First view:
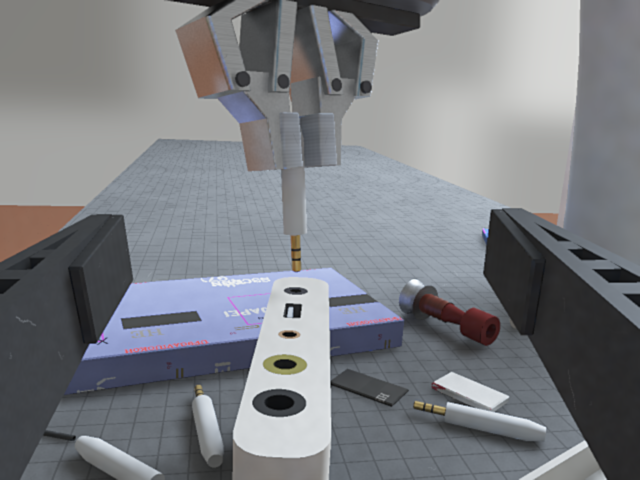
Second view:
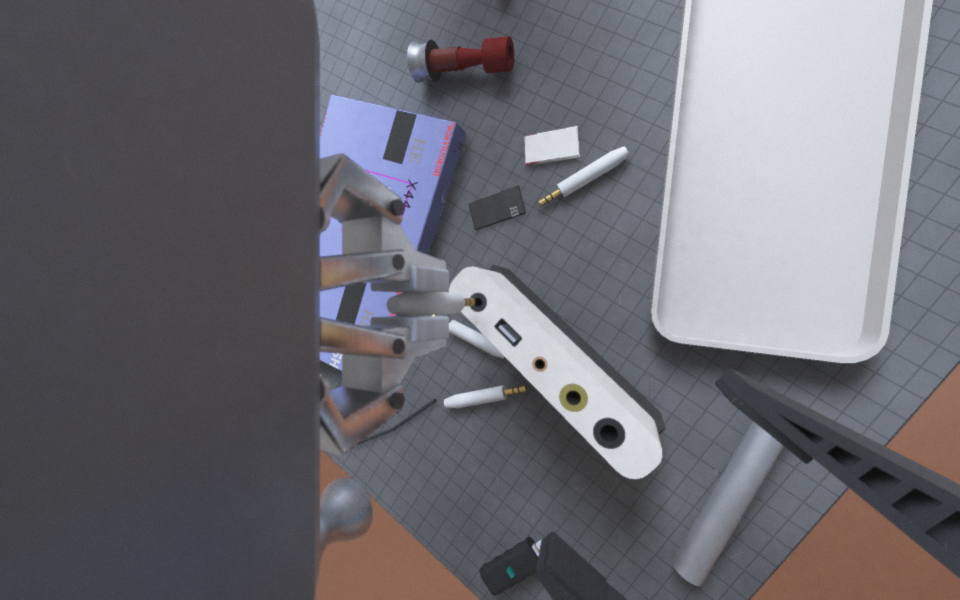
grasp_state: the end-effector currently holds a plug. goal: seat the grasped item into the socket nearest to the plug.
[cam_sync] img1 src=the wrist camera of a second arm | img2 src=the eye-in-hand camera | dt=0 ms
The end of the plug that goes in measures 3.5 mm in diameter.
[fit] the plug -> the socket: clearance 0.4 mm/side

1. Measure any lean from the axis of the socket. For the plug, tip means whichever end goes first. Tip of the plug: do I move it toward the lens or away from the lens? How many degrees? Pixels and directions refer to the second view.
Away from the lens, 5°
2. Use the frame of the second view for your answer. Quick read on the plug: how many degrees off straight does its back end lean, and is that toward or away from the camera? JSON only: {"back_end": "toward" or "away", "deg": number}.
{"back_end": "away", "deg": 5}
